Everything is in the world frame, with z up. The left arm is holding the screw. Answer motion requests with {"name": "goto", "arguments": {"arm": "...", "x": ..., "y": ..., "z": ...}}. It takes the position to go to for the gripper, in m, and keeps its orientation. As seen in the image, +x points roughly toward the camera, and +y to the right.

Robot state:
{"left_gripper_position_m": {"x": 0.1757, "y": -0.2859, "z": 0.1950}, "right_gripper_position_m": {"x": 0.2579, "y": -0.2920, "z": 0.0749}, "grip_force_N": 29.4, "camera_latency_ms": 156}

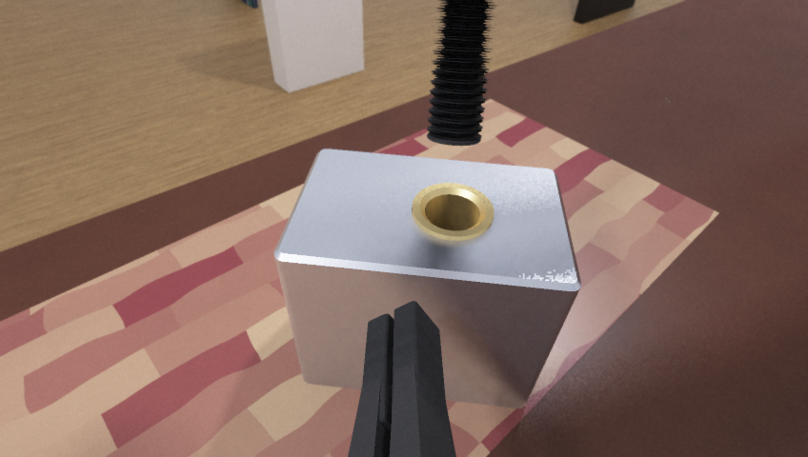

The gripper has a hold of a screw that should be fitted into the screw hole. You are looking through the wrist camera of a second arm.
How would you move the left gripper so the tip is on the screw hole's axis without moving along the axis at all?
{"name": "goto", "arguments": {"arm": "left", "x": 0.1839, "y": -0.2832, "z": 0.1950}}
